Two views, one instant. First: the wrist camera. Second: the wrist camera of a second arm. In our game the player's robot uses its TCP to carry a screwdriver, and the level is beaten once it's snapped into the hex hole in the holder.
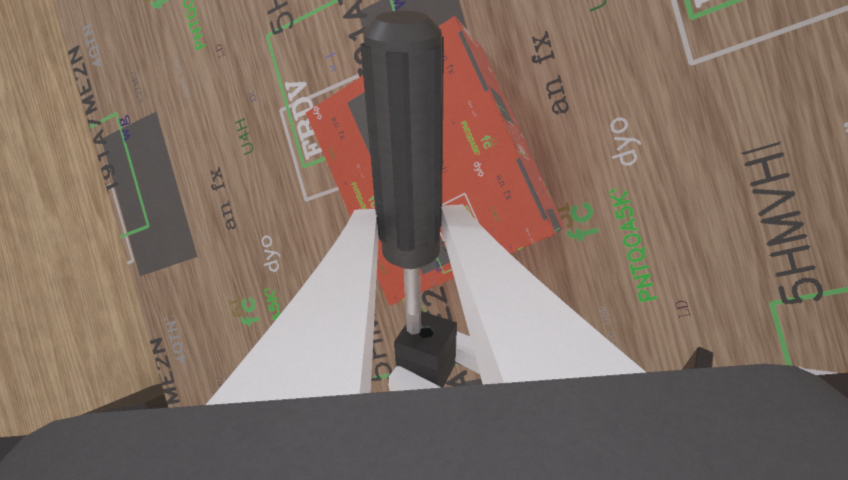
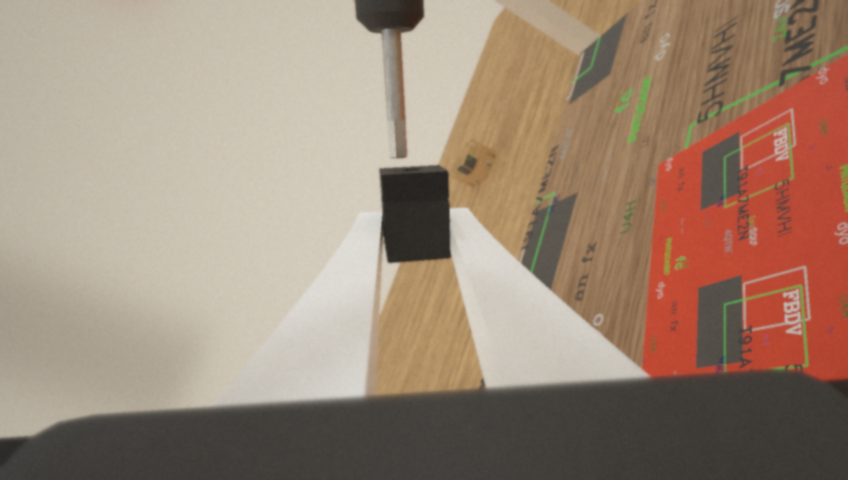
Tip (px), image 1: (414, 329)
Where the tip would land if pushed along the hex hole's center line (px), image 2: (399, 168)
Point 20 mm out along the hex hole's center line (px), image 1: (425, 290)
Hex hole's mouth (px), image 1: (426, 332)
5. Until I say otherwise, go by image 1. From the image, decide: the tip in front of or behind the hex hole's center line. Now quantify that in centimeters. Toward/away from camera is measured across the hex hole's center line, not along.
In front, 0.15 cm
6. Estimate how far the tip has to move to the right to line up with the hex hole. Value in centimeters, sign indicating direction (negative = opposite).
+0.42
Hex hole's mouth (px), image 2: (411, 169)
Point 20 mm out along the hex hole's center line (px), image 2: (407, 93)
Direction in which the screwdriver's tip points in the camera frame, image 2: [0.04, 0.96, 0.27]
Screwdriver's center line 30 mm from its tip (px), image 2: (391, 41)
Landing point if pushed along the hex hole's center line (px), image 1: (414, 335)
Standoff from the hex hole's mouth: 0.30 cm
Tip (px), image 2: (398, 157)
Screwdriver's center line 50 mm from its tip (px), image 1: (409, 210)
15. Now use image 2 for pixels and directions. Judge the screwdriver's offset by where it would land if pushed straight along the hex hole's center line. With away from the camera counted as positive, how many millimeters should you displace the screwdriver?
-2.8 mm
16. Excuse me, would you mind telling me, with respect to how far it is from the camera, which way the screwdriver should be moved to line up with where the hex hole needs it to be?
Nearer the camera
